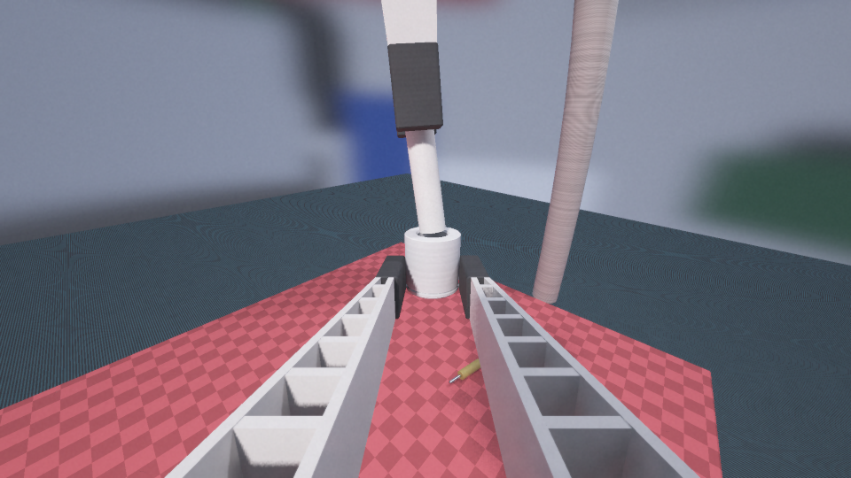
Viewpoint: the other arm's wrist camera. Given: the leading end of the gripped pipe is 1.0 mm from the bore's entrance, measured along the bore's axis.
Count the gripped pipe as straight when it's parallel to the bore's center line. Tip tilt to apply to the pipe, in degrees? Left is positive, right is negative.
+8°
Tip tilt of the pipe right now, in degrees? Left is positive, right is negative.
-8°
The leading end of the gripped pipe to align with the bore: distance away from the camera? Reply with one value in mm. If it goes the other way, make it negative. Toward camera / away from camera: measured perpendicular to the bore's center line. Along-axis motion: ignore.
-1
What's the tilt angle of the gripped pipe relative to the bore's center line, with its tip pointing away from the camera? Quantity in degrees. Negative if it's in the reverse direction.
-2
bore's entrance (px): (432, 232)
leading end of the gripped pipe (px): (432, 230)
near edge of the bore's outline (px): (432, 237)
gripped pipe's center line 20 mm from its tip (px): (427, 187)
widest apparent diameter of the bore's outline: 30 px
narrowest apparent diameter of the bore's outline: 8 px
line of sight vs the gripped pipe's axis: 77°
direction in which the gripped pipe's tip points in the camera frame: [0.13, 0.96, 0.26]
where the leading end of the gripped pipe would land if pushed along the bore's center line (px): (432, 232)
